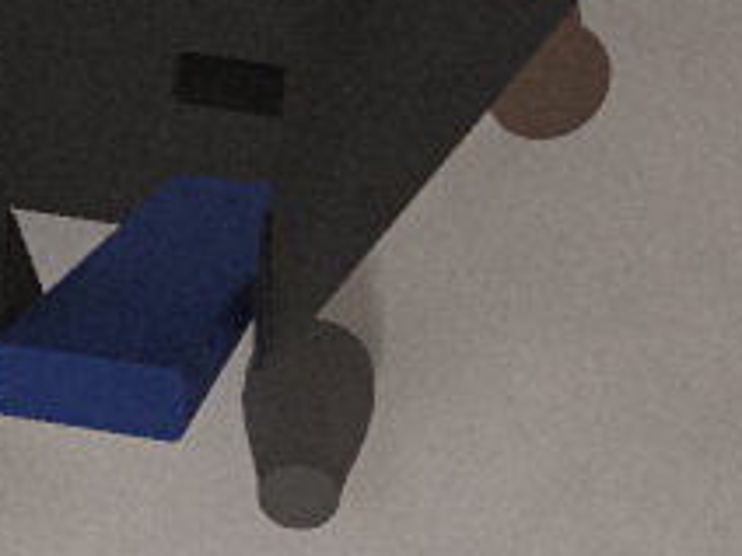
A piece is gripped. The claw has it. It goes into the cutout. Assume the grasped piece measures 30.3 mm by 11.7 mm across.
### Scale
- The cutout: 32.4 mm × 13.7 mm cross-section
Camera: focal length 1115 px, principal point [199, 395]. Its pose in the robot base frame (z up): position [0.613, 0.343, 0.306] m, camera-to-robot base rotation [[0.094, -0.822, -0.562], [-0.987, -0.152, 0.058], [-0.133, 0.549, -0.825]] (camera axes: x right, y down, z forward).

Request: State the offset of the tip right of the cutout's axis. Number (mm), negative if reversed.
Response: 8.5
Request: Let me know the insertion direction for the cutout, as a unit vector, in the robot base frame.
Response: [0.00, 0.00, -1.00]
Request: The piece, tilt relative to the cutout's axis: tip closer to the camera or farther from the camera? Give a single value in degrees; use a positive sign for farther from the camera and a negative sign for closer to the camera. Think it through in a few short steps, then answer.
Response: Tip at [237, 207]
50 mm back along its center line: [171, 286]
If it were straight, that would be at [207, 322]
The difference has a component of 21.3 px closer to the camera
At about 4.89 px/mm, that's 21.3 / 4.89 = 4.4 mm
Its rear end leans asin(4.4 / 50) = 5° that way, so its tip points farther from the camera
So: 5
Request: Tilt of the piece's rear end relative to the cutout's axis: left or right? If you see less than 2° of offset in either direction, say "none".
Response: left
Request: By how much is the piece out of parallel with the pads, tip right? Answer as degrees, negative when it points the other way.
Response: 15
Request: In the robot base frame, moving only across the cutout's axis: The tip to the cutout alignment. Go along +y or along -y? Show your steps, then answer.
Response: Move right ≈ -8.5 mm, along [-0.16, -0.99, 0.00]
Move farther from the camera ≈ -5.1 mm, along [-0.99, 0.16, 0.00]
y: -8.5 × -0.99 + -5.1 × 0.16 = 7.6 mm
So: +y
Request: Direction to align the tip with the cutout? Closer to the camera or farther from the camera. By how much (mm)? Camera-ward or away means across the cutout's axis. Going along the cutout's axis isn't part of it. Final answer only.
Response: closer, 5.1 mm
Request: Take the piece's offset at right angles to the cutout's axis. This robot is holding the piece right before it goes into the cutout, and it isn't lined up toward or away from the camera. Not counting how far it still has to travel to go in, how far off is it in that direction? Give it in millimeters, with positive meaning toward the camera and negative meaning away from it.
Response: -5.1 mm
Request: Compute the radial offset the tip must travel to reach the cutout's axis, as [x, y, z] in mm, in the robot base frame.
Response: [6.4, 7.6, 0.0]
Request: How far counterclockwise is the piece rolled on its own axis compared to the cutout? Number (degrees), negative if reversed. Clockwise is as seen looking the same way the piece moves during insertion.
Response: 5
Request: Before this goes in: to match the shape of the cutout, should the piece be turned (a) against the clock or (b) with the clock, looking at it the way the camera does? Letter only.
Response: b
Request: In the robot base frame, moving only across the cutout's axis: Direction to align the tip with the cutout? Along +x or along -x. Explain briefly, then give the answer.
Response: Move right ≈ -8.5 mm, along [-0.16, -0.99, 0.00]
Move farther from the camera ≈ -5.1 mm, along [-0.99, 0.16, 0.00]
x: -8.5 × -0.16 + -5.1 × -0.99 = 6.4 mm
So: +x
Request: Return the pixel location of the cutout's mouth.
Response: [235, 85]
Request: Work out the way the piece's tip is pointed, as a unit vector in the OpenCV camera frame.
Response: [0.26, -0.43, 0.87]
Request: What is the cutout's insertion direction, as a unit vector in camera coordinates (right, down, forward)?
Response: [0.13, -0.55, 0.82]
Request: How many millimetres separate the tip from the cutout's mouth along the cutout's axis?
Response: Can't tell exactly from this far: roughly 37 to 67 mm. A closer look would help.
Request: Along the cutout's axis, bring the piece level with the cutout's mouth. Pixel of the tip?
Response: [261, 113]
